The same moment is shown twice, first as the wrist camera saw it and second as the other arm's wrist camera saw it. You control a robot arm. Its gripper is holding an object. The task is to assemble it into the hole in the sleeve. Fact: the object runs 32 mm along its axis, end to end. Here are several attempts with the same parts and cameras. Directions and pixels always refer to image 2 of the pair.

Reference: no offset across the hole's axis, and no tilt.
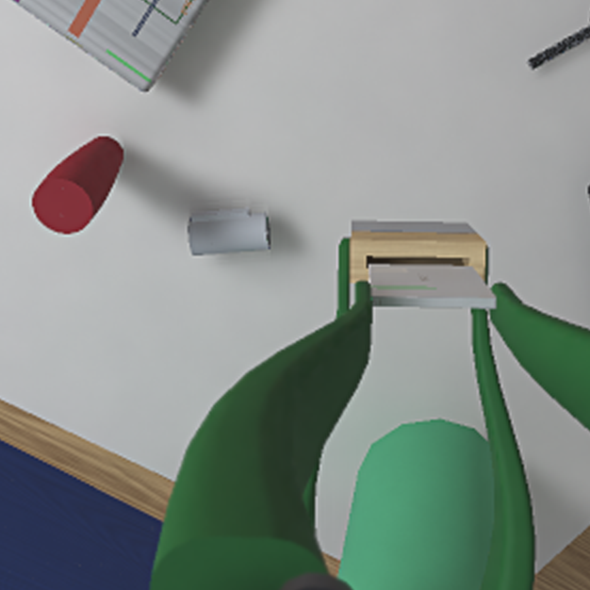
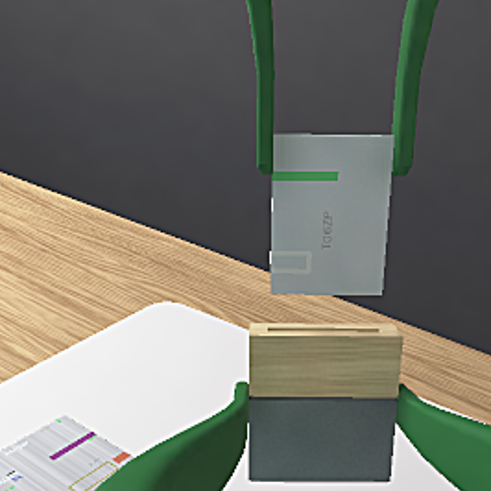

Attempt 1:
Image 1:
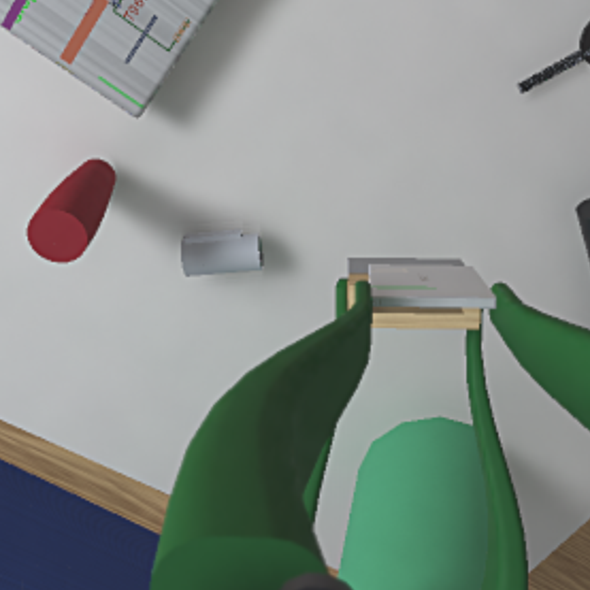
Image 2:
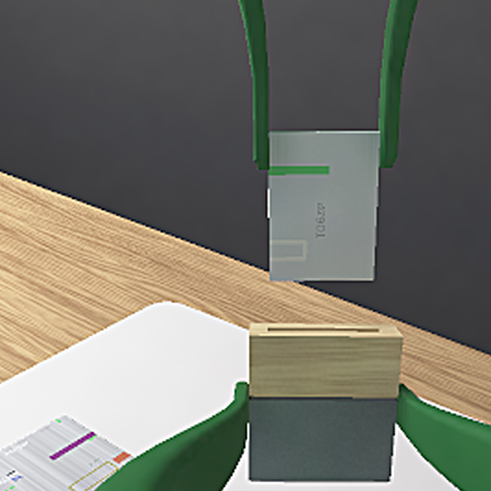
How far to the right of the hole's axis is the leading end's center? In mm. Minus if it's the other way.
-1.2

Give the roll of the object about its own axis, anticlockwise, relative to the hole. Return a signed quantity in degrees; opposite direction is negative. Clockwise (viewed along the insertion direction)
0

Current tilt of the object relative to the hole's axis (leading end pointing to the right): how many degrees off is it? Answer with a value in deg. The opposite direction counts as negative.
1

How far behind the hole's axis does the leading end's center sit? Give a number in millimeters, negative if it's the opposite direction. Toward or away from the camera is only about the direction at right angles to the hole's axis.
11.6
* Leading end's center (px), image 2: [321, 280]

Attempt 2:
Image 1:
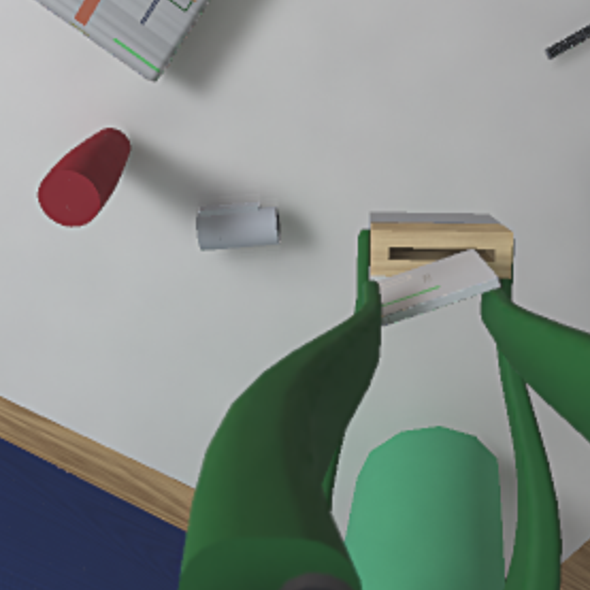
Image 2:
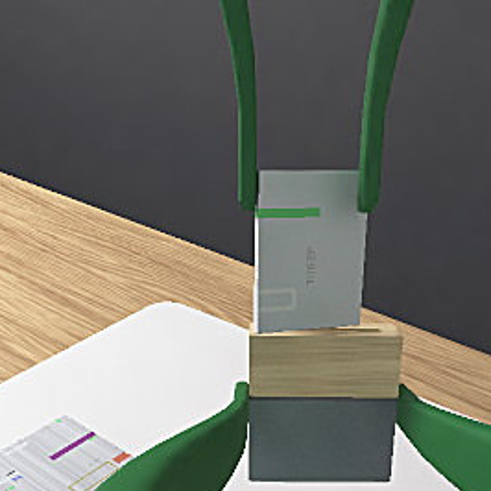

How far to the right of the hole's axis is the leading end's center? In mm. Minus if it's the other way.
-3.5

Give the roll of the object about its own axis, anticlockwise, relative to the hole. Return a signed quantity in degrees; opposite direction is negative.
20

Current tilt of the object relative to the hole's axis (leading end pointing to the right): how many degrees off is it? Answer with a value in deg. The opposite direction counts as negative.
0

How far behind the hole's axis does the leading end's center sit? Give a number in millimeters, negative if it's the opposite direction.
-3.8
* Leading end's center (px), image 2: [307, 328]

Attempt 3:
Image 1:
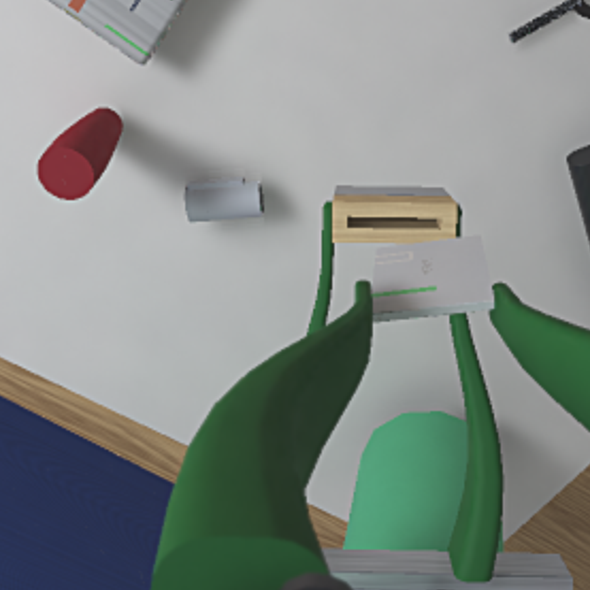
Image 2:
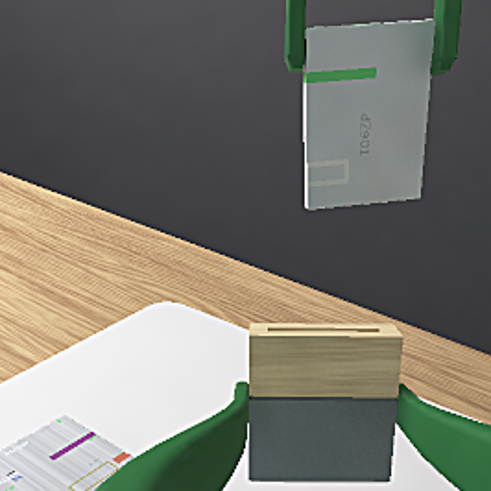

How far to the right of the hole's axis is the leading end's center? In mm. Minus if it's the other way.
6.7

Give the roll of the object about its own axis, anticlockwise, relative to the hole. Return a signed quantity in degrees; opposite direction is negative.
10

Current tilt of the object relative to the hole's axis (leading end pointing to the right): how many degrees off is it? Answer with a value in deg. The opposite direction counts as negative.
2
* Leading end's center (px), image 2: [362, 202]
